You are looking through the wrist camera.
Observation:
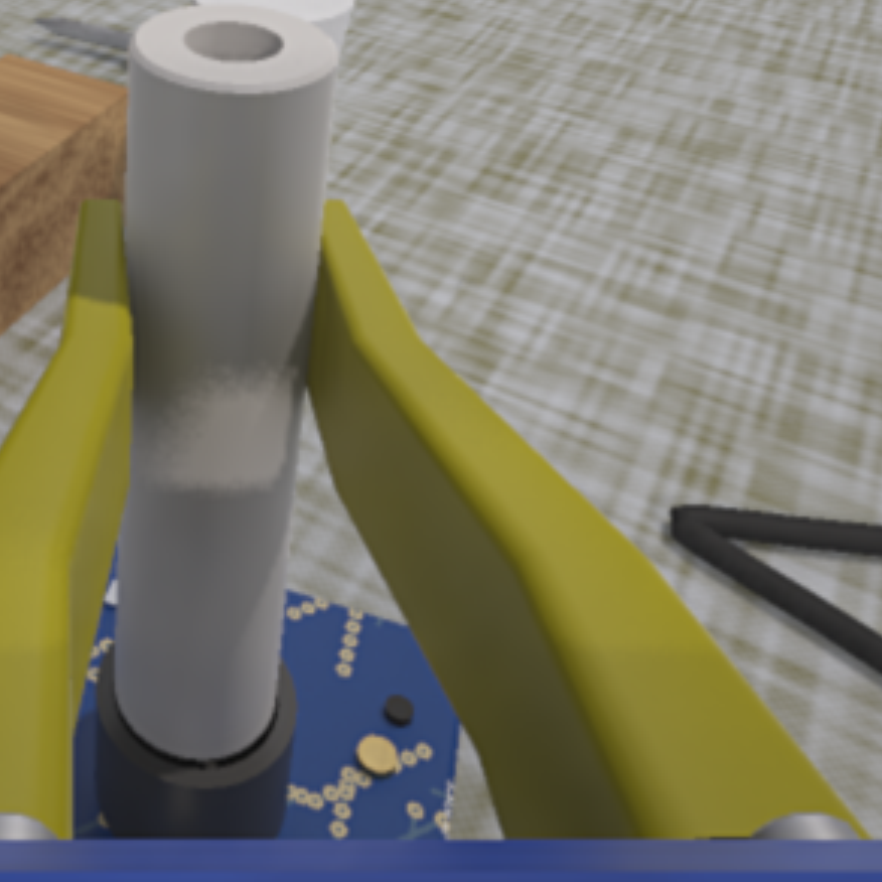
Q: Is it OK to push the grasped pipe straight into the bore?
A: Yes. It's lined up and straight, so push it straight in.

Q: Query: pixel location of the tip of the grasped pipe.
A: (194, 683)

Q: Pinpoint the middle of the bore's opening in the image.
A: (195, 691)

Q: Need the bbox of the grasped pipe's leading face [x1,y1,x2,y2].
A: [114, 617, 274, 759]

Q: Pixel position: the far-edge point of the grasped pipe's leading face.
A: (198, 617)

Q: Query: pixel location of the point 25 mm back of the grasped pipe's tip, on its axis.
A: (204, 512)

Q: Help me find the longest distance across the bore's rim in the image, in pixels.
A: 167

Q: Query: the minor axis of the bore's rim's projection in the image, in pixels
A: 143

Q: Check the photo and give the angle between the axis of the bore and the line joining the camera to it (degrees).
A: 38.5

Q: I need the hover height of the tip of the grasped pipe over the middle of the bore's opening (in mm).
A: 1.1

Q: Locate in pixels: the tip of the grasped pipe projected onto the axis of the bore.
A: (195, 684)

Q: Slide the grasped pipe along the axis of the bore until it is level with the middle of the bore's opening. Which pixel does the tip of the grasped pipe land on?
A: (194, 690)
